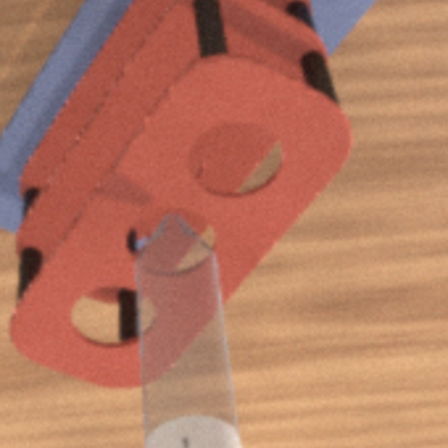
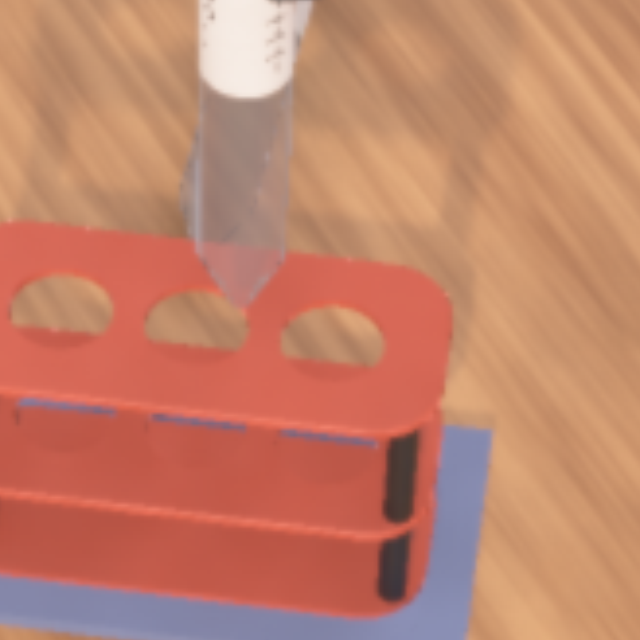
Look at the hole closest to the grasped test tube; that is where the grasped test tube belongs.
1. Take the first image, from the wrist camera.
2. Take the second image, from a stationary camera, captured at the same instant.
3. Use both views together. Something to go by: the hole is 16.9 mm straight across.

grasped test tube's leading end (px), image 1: (172, 220)
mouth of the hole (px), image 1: (170, 243)
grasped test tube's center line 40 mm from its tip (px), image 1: (186, 380)
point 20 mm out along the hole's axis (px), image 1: (177, 315)
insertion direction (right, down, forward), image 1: [-0.10, -0.78, 0.62]
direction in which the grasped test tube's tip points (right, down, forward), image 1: [-0.10, -0.78, 0.62]
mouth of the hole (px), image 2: (196, 324)
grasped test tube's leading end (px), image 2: (240, 299)
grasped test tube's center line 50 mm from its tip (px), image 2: (245, 80)
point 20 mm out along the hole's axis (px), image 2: (197, 241)
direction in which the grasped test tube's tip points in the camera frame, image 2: [-0.03, 0.57, 0.82]
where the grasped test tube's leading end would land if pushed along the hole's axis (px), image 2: (240, 310)
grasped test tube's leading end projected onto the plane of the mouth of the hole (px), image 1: (171, 211)
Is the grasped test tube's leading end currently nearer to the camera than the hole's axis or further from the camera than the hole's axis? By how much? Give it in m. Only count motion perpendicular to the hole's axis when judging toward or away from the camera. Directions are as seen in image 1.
nearer, 0.008 m
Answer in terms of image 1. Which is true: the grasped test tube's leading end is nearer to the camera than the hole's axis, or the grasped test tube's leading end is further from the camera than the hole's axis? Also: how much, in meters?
nearer, 0.008 m
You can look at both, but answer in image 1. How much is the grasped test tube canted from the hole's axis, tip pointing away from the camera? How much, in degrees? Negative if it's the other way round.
0.0
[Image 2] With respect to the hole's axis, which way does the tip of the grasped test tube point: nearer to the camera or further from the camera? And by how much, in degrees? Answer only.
0.0 degrees
